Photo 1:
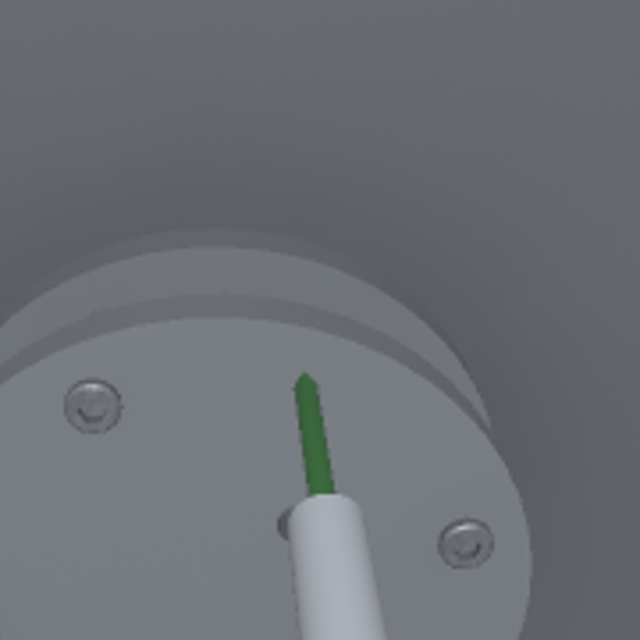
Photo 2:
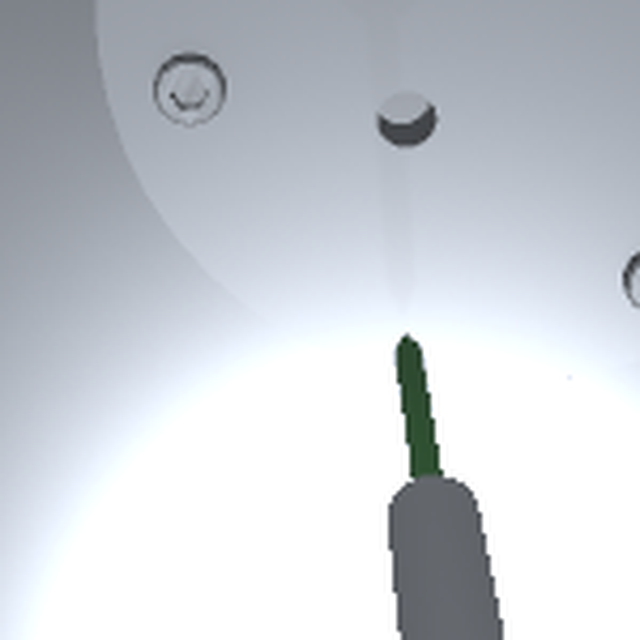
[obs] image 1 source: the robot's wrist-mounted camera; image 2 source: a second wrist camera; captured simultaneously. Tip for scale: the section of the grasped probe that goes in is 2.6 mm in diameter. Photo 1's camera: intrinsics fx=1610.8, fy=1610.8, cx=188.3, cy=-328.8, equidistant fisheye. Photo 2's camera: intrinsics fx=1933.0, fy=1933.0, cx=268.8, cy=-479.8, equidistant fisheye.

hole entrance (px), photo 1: (300, 524)
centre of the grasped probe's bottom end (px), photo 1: (303, 373)
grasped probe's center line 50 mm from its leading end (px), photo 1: (339, 611)
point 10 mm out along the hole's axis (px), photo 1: (305, 567)
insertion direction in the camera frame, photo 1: [0.00, 0.00, 1.00]
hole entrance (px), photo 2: (406, 119)
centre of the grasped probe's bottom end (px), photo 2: (405, 335)
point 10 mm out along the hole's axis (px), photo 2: (414, 154)
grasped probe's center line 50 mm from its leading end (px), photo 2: (448, 615)
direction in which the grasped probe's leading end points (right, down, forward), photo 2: [0.00, 0.00, 1.00]
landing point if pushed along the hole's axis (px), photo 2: (404, 328)
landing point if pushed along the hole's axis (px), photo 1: (302, 367)

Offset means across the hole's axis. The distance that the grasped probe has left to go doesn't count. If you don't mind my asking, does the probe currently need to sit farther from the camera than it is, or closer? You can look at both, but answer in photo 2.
closer

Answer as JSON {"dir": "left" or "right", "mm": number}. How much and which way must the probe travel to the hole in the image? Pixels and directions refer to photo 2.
{"dir": "right", "mm": 4}

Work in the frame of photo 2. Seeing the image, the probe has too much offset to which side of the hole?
The left

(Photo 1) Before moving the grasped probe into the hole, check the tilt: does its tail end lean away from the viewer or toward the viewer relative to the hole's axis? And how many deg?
0°
